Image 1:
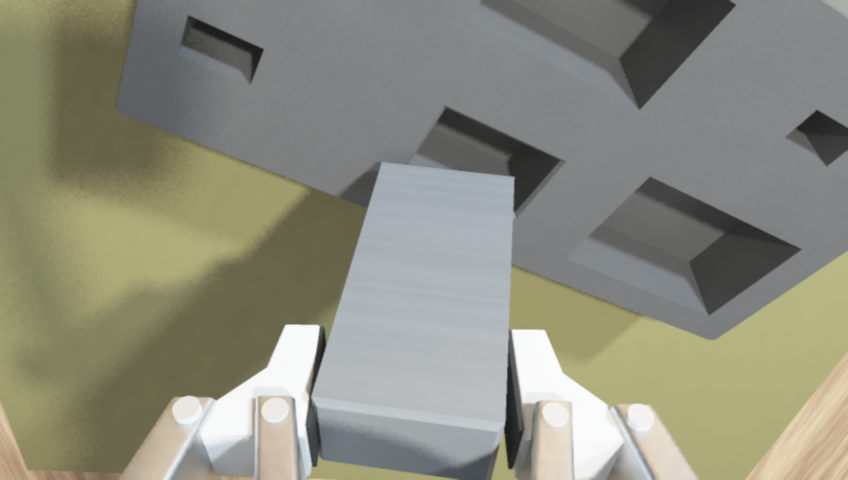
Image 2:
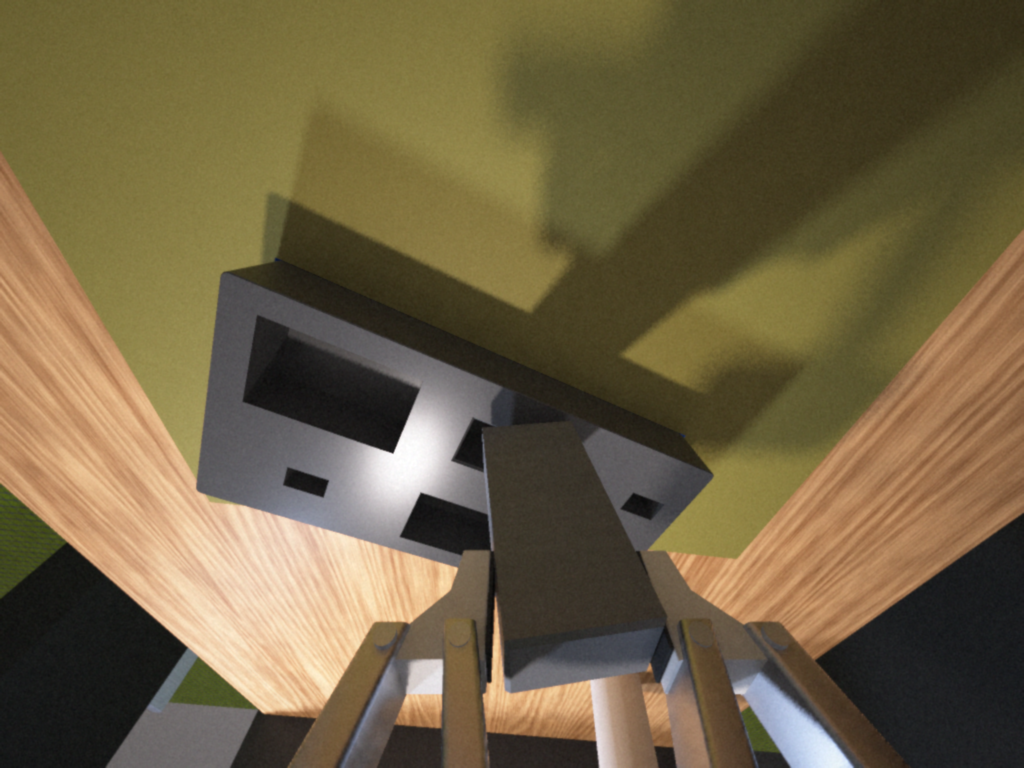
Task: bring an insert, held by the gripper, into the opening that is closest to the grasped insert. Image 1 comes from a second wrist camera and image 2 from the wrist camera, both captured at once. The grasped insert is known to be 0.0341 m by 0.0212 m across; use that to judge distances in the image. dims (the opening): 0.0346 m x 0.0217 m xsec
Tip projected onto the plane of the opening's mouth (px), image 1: [445, 188]
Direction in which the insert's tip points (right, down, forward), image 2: [-0.13, -0.48, 0.87]
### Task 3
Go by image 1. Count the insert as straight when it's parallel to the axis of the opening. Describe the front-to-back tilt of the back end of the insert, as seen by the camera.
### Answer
Leaning toward the camera
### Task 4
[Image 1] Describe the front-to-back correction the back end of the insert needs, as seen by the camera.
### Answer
Leaning away from the camera
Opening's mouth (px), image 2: [502, 454]
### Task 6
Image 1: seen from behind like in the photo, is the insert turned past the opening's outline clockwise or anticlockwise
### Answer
anticlockwise
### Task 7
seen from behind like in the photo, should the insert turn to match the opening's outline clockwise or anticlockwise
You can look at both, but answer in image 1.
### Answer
clockwise
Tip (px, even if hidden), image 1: [445, 198]
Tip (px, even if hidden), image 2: [526, 444]
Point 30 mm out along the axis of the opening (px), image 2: [502, 509]
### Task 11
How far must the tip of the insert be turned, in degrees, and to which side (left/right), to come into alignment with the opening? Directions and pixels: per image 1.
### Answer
6 degrees, left
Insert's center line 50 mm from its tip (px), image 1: [421, 345]
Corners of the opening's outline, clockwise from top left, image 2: [474, 419], [551, 449], [528, 486], [453, 460]
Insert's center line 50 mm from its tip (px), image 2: [557, 560]
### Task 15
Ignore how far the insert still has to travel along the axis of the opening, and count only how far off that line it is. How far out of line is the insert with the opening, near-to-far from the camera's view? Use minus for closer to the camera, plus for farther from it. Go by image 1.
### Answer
+7 mm
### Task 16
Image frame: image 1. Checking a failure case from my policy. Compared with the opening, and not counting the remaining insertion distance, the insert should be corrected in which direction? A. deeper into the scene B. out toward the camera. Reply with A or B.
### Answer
B
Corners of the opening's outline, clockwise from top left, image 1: [445, 109], [561, 162], [514, 215], [406, 170]
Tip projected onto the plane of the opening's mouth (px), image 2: [525, 438]
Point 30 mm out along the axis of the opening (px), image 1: [489, 248]
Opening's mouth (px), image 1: [482, 166]
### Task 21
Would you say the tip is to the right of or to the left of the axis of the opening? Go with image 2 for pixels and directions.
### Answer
Right
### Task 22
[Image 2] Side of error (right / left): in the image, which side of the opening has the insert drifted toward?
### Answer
Right
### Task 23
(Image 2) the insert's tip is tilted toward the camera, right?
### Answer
yes
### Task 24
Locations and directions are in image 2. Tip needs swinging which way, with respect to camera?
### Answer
Away from the camera.
